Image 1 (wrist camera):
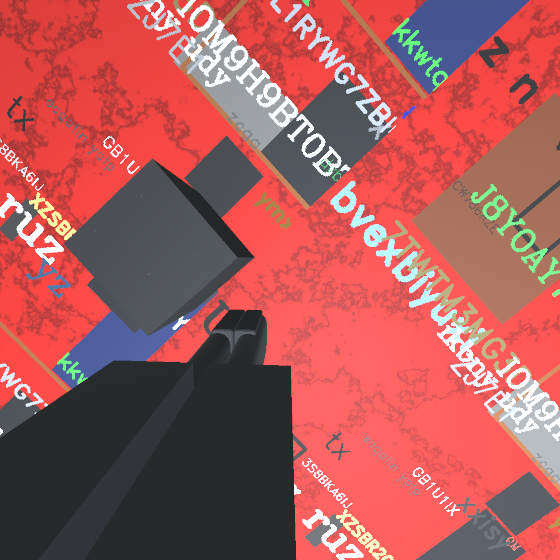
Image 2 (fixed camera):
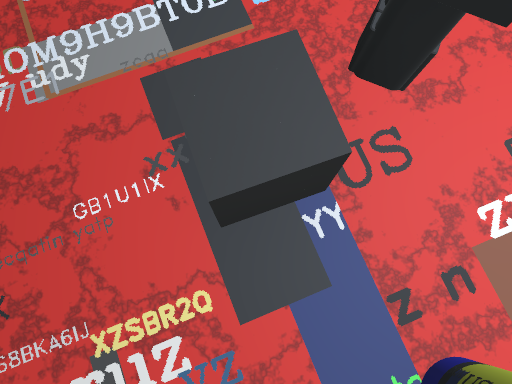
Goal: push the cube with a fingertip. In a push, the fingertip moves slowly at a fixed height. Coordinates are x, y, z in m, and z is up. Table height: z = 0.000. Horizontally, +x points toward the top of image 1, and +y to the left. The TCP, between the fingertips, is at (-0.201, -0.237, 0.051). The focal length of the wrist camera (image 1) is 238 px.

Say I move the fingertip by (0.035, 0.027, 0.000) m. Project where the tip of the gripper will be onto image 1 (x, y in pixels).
(191, 266)

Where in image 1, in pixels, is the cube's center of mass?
(178, 251)

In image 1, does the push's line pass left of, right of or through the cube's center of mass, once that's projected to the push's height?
Right of it

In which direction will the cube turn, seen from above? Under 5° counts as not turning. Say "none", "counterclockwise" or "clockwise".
counterclockwise

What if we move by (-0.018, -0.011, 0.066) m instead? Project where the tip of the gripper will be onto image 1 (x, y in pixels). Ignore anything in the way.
(244, 493)

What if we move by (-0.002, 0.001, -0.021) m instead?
(251, 326)

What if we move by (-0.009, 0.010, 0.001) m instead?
(226, 352)

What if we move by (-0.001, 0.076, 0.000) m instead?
(102, 334)

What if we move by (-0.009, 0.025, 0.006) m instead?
(194, 354)

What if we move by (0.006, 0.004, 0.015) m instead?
(230, 330)

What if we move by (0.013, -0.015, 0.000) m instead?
(274, 308)
